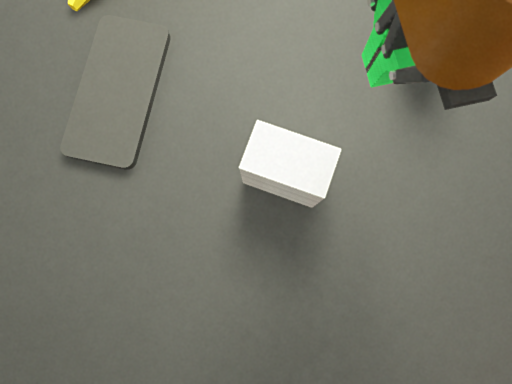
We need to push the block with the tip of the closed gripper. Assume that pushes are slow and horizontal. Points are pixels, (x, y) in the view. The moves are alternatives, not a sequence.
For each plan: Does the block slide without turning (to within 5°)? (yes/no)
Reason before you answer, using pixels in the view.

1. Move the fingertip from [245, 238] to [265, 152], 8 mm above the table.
Center of mass: [287, 167]
Looking along the push, its line passes 22 mm left of the center of mass.
Pushing on the left turns it clockwise.
Answer: no

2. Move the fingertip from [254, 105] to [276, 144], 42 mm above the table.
Center of mass: [287, 167]
The line of the push goes through the center of mass.
The fingertip meets that side 48° from head-on, so it slides along it, and the force ends up right of the center of mass.
That turns it counterclockwise.
Answer: no
